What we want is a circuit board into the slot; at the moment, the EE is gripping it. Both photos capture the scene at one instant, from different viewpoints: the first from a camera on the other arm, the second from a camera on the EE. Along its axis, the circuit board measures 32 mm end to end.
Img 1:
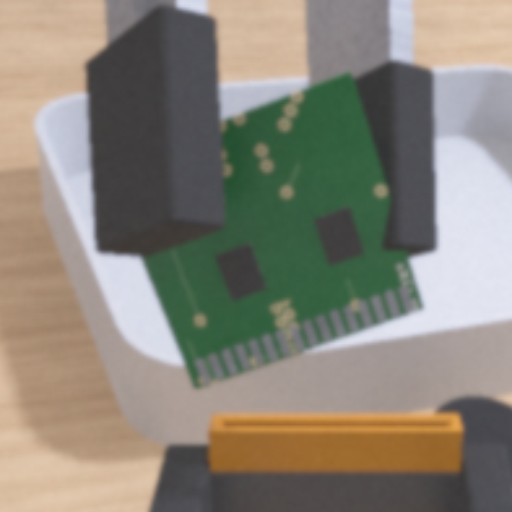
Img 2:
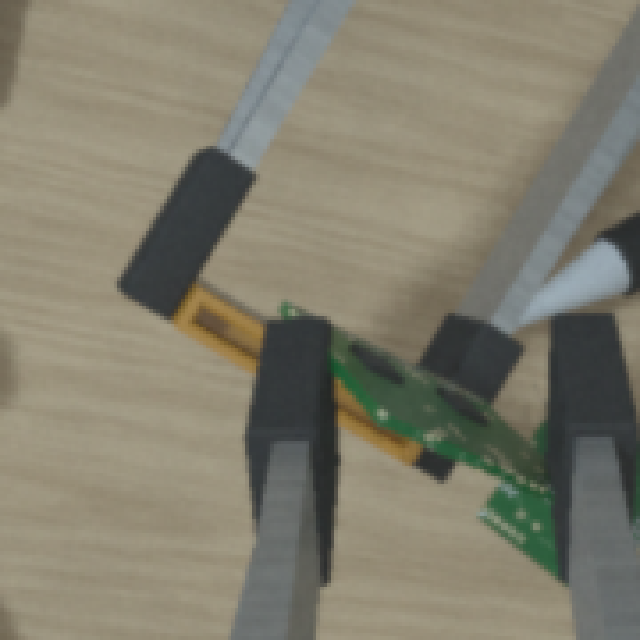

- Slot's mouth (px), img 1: (335, 422)
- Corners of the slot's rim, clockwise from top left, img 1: (223, 418), (447, 418), (448, 425), (221, 425)

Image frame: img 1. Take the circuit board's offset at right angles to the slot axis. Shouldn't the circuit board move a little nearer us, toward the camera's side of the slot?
No
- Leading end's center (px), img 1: (308, 349)
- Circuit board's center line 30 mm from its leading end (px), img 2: (489, 464)
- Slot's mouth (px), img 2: (307, 380)
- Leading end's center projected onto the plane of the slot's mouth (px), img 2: (364, 339)
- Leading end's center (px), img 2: (385, 356)
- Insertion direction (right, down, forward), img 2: [-0.23, -0.23, 0.95]

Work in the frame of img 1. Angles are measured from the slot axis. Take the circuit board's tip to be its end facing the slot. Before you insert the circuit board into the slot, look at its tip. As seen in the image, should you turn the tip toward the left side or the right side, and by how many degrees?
The left side, 19 degrees
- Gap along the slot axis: 15 mm
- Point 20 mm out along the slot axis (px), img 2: (329, 408)
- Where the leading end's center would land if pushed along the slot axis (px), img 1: (309, 447)

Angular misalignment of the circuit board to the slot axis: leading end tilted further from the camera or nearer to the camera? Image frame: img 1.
Nearer

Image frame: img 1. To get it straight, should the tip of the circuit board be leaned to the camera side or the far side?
Lean it 7° to the far side.

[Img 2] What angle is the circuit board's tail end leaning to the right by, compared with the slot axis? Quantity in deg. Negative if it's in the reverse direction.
13

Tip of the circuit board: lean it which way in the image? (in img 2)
Right
